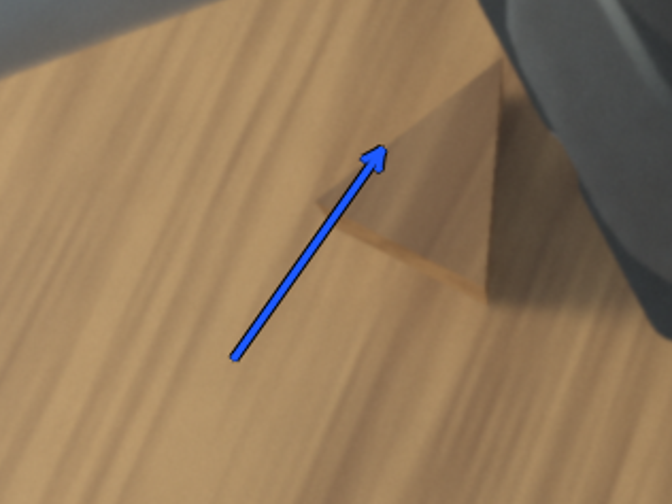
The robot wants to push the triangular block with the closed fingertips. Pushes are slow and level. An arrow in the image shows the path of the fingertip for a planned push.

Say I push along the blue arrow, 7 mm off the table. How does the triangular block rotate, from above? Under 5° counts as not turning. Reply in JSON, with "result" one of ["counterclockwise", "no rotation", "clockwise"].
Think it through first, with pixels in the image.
The push goes from (234, 357) to (381, 150).
In the image, it goes mostly up.
The center of mass is at (438, 194).
The push's line passes left of the center of mass.
Pushing up, left of the center of mass, turns it clockwise.
Answer: {"result": "clockwise"}
